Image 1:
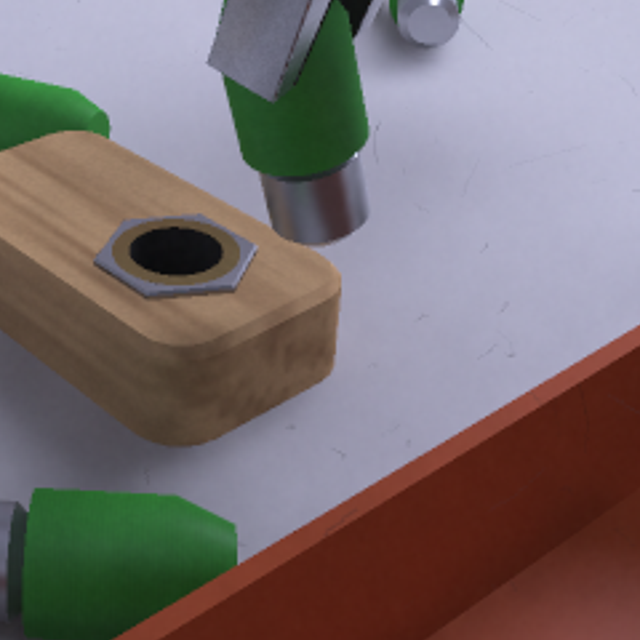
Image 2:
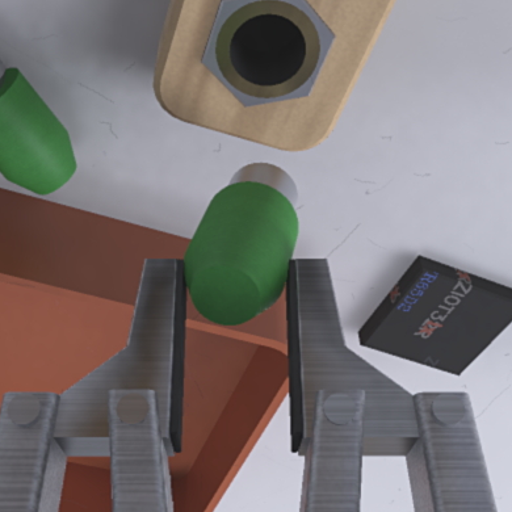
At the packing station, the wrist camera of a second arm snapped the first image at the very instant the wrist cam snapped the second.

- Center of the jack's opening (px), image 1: x=176, y=251
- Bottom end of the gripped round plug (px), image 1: x=322, y=225
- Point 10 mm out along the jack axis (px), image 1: x=177, y=192
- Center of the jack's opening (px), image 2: x=267, y=51
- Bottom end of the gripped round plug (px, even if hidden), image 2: x=264, y=191
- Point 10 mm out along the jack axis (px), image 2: x=269, y=77
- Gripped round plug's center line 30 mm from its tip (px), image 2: x=234, y=271
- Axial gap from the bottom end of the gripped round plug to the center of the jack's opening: 11.7 mm
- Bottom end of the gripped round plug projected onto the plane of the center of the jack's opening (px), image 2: x=262, y=157
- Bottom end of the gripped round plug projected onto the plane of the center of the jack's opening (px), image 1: x=317, y=297
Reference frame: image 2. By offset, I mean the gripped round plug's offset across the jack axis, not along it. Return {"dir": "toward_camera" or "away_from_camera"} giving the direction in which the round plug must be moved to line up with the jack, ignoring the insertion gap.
{"dir": "toward_camera"}
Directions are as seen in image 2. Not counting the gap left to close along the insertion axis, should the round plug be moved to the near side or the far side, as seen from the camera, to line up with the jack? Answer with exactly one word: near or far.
near
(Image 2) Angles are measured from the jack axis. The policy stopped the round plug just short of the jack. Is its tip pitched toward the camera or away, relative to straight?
Its tip is pitched away from the camera.
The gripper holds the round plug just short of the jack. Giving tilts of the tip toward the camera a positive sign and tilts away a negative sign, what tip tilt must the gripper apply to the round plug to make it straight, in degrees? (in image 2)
+11.0°
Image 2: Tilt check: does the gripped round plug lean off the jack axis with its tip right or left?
Right
